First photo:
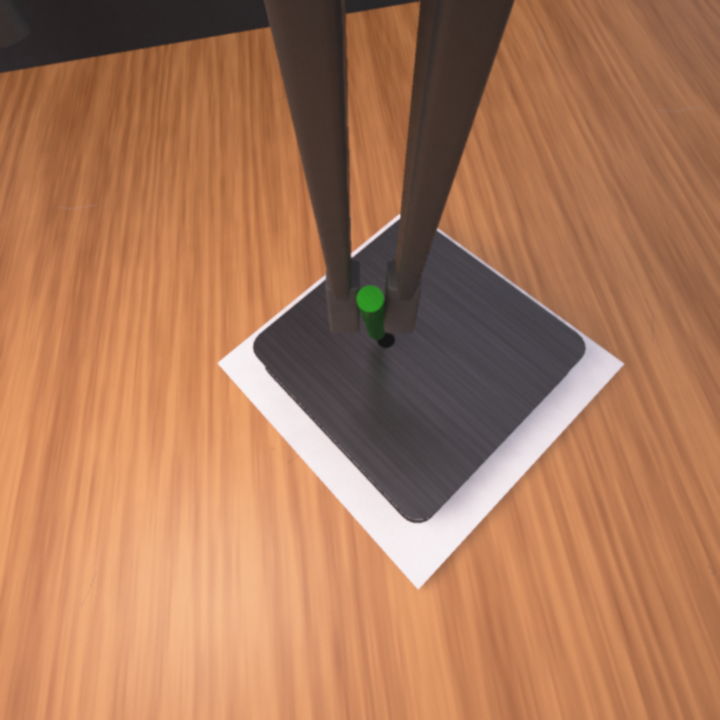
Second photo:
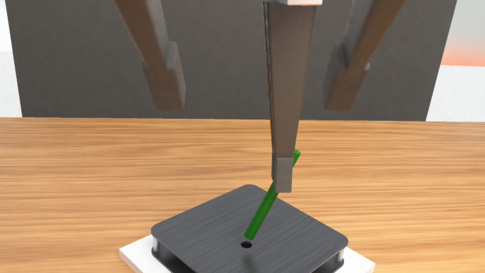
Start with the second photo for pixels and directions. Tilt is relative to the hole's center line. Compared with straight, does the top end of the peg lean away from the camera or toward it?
away

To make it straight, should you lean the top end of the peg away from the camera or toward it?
toward

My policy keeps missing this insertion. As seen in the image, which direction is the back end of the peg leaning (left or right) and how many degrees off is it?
Right, 20 degrees

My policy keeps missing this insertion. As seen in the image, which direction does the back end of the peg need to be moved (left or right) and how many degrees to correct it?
Left, 20 degrees

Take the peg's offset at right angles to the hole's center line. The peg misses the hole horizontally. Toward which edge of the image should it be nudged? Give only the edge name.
left

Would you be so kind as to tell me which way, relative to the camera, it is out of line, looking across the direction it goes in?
Toward the camera

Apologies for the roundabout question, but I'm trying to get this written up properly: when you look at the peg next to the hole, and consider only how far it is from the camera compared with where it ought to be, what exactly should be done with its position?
Move it farther from the camera

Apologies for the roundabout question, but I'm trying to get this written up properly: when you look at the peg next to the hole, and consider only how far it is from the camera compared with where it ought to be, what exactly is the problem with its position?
It's too close to the camera
